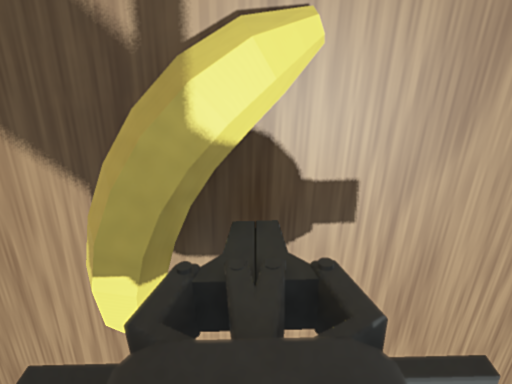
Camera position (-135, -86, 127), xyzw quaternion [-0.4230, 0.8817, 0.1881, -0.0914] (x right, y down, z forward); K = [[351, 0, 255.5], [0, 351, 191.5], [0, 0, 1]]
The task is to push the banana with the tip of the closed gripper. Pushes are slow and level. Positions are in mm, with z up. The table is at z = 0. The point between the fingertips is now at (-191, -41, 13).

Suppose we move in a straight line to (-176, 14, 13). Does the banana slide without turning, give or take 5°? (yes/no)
no

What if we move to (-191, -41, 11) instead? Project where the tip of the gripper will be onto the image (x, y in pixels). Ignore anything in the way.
(256, 240)

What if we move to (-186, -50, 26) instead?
(267, 241)

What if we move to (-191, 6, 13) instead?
(167, 303)

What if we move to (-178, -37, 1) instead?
(226, 211)

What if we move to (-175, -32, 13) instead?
(209, 225)
